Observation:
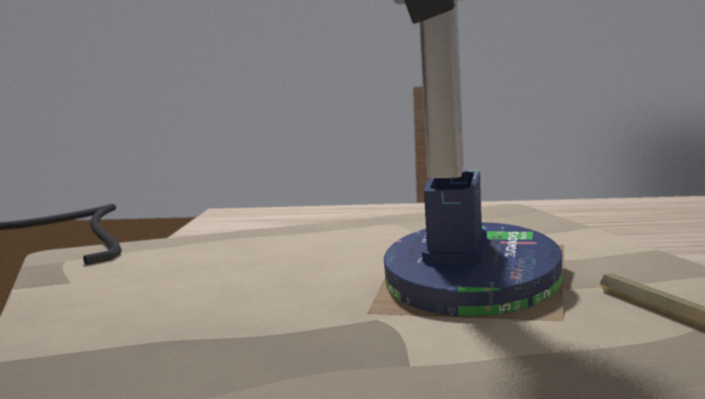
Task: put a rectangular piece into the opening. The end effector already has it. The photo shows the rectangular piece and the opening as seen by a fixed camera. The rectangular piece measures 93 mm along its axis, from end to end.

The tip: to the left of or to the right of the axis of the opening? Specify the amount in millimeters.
2.3 mm left
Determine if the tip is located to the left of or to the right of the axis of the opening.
left
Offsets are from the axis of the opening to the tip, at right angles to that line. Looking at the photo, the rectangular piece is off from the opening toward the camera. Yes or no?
Yes
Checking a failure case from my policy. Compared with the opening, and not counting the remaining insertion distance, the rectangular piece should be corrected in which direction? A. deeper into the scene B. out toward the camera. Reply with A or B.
A
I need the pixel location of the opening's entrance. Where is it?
(452, 180)
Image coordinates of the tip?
(446, 169)
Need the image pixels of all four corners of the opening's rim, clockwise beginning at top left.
(437, 171), (475, 171), (469, 189), (428, 189)
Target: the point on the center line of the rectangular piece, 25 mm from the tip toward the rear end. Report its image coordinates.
(443, 106)
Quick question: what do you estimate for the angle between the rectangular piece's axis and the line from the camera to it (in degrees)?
73
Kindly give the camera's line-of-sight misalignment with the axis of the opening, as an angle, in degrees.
72
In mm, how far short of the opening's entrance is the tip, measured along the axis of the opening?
6.1 mm
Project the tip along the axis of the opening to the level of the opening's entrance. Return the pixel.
(446, 185)
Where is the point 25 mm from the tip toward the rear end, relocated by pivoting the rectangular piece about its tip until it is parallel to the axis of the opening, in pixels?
(443, 106)
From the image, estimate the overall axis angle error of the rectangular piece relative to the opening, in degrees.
0
